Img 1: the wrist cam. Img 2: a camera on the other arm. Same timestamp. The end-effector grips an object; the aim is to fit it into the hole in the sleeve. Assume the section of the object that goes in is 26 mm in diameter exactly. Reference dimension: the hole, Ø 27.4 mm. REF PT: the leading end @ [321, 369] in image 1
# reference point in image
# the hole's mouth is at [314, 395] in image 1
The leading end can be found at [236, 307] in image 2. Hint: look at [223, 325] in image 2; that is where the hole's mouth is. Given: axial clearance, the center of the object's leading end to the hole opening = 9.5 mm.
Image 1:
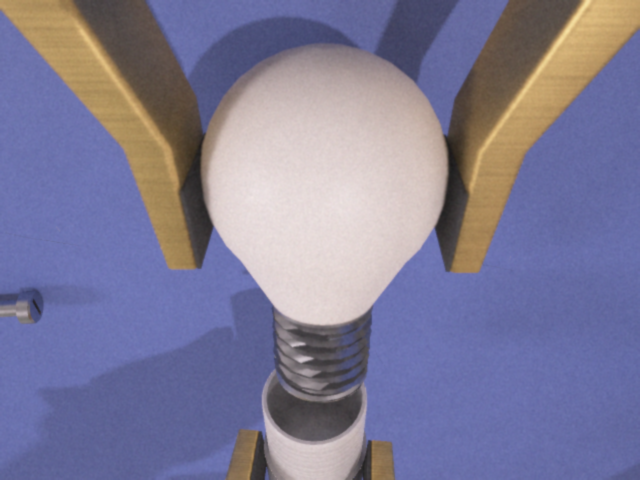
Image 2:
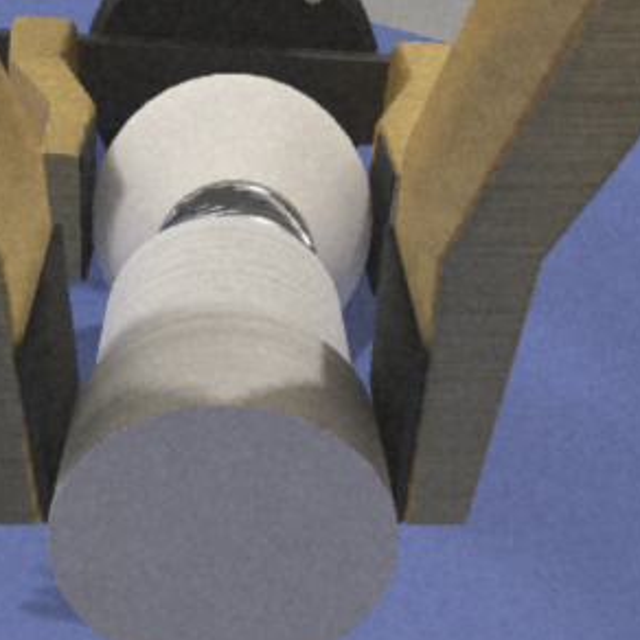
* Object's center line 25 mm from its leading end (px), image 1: [322, 294]
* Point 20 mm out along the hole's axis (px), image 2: [223, 258]
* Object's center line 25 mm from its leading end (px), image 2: [234, 263]
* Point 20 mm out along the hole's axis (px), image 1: [313, 352]
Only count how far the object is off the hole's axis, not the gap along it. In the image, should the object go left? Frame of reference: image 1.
Yes
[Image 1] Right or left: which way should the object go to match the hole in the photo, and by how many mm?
Left, 2 mm
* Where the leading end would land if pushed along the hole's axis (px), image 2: [237, 341]
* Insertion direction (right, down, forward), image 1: [0.00, 0.76, 0.65]
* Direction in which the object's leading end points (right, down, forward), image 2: [0.01, 0.40, -0.92]
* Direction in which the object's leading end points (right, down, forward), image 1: [-0.01, 0.87, 0.48]
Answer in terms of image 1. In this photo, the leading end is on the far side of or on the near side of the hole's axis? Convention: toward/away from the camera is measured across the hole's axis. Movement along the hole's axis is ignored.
Far side
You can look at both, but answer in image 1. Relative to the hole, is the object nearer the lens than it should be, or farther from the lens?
Farther
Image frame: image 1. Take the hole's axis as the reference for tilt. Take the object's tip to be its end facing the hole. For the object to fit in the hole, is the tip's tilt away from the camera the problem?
No
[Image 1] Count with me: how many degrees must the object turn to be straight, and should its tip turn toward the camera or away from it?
11.7 degrees, away from the camera.
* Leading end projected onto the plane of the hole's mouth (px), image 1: [321, 388]
